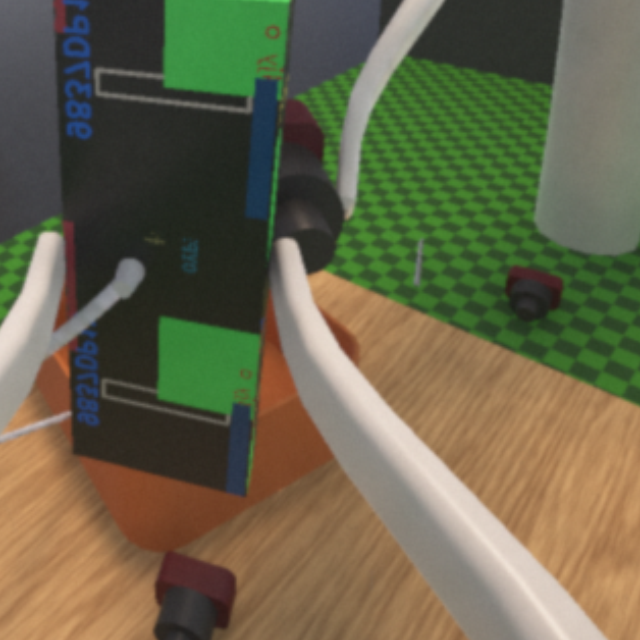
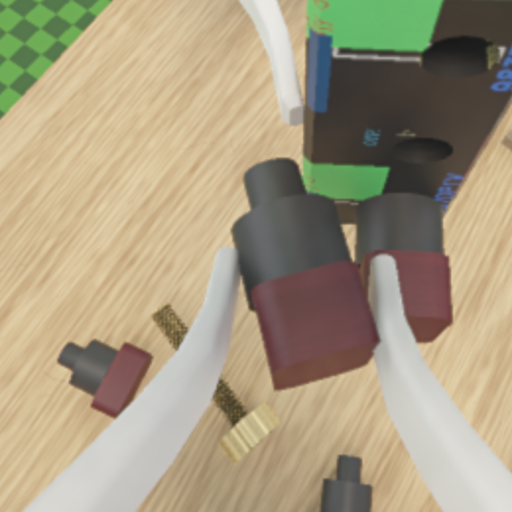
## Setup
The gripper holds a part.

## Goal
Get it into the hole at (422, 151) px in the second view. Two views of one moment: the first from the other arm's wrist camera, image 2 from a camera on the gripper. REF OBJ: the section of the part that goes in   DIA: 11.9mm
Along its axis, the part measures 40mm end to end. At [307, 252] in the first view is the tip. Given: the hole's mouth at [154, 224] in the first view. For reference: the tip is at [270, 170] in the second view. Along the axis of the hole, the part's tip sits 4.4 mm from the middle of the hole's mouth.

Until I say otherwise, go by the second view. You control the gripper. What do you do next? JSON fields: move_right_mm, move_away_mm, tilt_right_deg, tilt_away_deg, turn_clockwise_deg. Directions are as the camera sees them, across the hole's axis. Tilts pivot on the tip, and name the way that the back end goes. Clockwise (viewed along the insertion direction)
{"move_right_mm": 30.8, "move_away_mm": -1.7, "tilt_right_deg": -18, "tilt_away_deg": -1, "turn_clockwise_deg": 0}

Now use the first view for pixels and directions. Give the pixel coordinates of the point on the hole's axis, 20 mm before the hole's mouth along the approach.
[176, 179]

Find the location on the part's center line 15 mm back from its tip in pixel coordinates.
[290, 212]

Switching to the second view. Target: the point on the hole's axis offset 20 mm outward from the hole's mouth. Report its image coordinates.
[425, 247]

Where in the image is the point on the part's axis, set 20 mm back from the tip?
[295, 263]

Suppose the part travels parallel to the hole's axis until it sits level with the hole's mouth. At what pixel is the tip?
[271, 151]

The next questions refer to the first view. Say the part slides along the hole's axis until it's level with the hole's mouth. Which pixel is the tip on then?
[305, 264]

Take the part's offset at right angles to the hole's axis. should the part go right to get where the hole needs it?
no

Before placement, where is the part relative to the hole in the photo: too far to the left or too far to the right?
It's too far to the right.
